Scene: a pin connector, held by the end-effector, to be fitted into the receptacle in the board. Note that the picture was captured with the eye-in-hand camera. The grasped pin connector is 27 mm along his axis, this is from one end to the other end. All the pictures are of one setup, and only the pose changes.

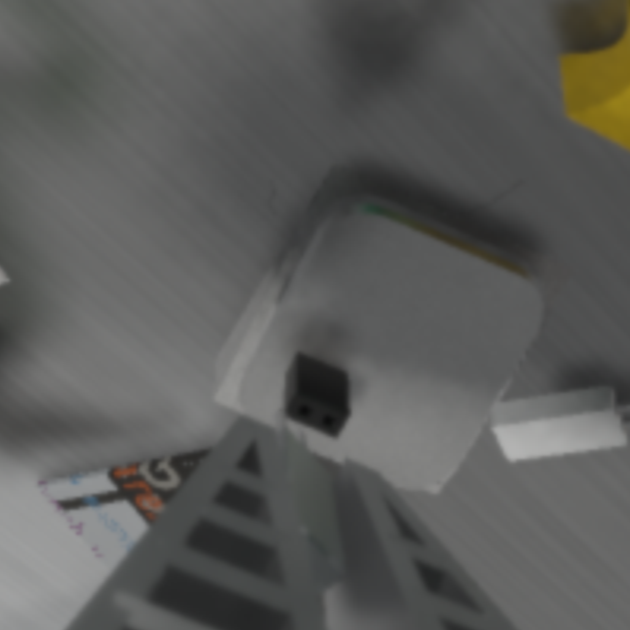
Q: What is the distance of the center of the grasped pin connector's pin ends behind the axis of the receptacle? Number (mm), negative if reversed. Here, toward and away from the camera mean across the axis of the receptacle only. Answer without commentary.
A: -7
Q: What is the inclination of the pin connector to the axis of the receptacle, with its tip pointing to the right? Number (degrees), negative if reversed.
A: -4
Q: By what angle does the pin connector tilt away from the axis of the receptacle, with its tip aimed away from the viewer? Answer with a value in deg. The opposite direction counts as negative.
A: 8
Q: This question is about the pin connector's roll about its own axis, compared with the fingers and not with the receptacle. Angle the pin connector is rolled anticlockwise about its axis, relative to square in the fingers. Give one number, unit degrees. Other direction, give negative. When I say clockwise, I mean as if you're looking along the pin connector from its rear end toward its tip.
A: -25
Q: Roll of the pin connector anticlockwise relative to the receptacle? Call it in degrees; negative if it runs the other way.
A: -25
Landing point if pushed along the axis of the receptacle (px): [291, 372]
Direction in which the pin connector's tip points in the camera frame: [0.02, -0.16, 0.99]

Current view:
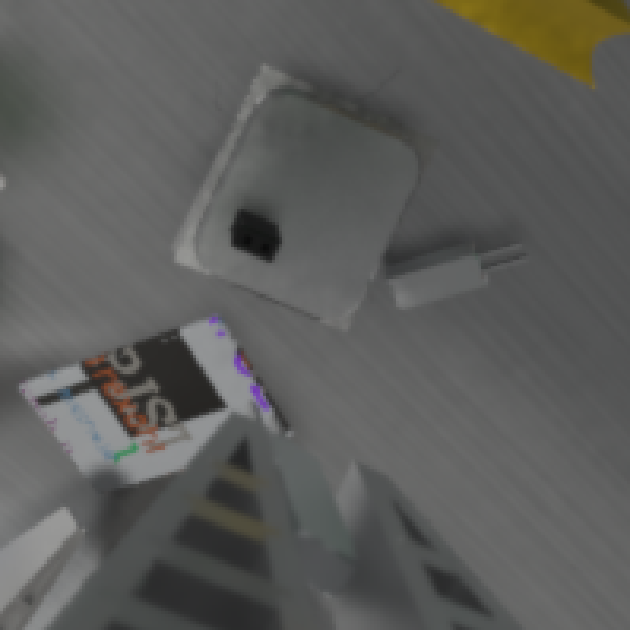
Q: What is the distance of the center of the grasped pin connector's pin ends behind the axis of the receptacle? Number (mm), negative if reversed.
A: -1
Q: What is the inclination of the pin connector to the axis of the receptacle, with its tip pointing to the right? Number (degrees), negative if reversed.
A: -8
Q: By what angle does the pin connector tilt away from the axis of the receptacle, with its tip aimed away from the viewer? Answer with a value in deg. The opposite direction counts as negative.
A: -5
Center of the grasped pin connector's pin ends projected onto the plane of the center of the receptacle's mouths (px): [243, 241]
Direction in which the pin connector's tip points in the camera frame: [-0.16, -0.24, 0.96]

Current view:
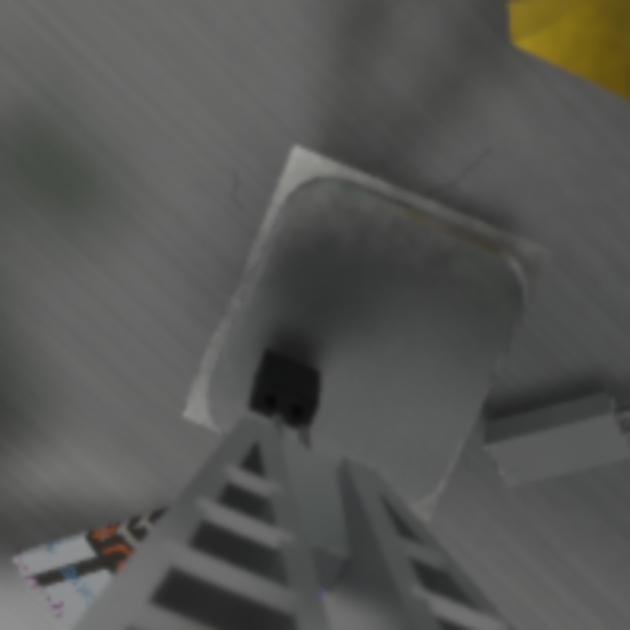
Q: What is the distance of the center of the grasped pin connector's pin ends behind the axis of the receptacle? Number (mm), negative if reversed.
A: 1
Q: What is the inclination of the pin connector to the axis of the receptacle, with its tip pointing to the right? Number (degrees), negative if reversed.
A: -5
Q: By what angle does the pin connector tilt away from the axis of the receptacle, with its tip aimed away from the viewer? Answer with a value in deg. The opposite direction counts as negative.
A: -1
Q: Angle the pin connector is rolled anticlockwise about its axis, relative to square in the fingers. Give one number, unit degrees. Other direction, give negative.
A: 0
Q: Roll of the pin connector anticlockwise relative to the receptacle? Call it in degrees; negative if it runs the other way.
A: -2
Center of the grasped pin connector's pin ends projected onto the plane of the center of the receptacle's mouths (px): [290, 412]
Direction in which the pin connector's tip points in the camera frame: [0.02, -0.16, 0.99]

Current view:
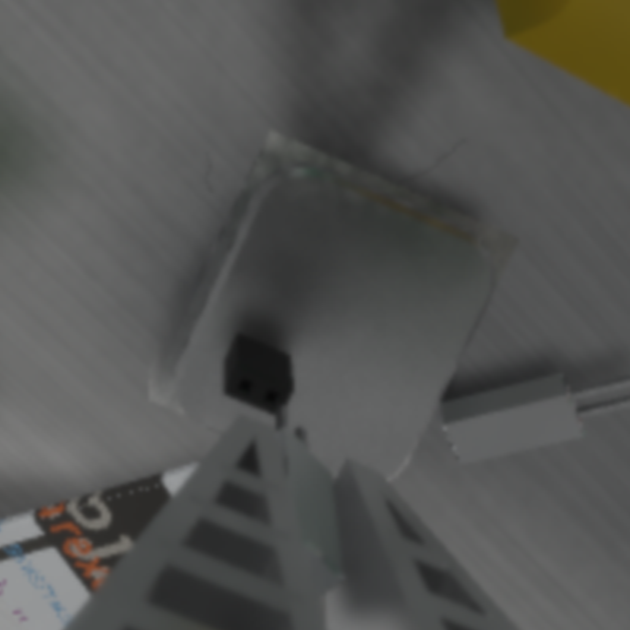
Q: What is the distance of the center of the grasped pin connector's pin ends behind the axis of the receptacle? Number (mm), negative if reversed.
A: 2
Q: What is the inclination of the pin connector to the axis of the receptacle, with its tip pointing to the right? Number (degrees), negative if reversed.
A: 1
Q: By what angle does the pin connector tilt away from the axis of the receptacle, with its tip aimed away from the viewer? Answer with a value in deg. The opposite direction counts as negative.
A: -2
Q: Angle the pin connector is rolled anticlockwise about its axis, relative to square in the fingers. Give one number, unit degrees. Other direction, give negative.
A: -25
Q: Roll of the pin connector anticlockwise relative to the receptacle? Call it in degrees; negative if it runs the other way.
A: -25
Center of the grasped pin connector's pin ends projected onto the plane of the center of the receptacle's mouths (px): [289, 406]
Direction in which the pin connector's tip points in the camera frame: [0.03, -0.19, 0.98]

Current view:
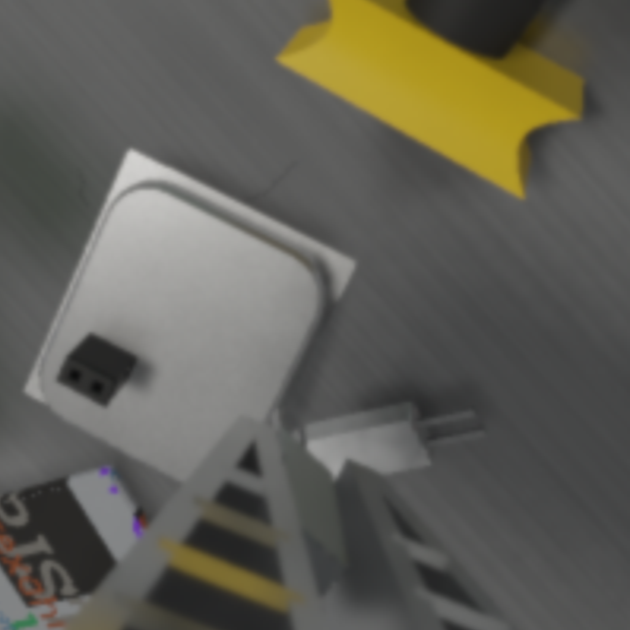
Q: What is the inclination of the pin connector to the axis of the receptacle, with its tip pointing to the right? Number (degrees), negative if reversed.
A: -11
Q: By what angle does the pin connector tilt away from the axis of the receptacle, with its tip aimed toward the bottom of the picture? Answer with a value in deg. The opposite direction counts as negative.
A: -5
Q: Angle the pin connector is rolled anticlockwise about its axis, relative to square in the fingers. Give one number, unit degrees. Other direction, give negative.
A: -20
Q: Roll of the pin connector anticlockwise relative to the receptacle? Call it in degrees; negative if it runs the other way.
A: -19
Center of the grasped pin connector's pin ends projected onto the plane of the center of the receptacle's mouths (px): [301, 390]
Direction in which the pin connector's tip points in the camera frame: [0.01, -0.16, 0.99]
